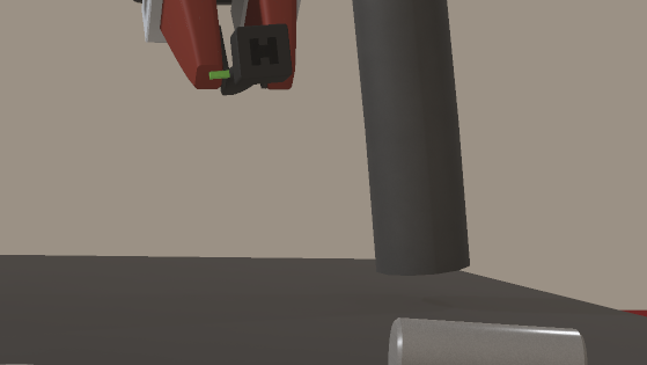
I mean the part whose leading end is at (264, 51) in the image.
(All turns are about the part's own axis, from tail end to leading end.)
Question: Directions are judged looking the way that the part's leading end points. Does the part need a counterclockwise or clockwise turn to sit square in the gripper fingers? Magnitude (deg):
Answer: counterclockwise, 5°

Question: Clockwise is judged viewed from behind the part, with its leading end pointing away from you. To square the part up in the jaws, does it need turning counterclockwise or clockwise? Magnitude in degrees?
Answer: counterclockwise, 5°

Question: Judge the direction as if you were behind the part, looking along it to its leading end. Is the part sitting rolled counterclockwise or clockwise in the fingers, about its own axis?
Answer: clockwise

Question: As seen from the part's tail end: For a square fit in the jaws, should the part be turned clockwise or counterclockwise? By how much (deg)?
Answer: counterclockwise, 5°
